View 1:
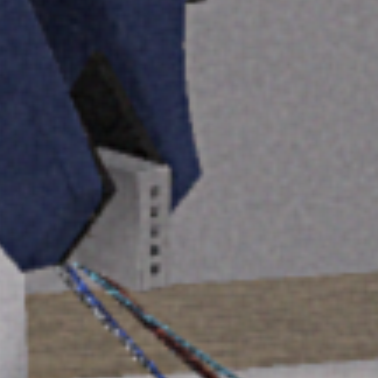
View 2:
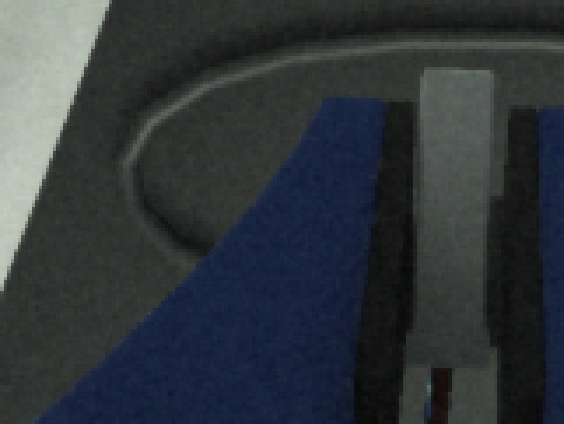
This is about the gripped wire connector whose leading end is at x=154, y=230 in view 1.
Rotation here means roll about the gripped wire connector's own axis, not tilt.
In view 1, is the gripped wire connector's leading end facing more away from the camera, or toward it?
Toward
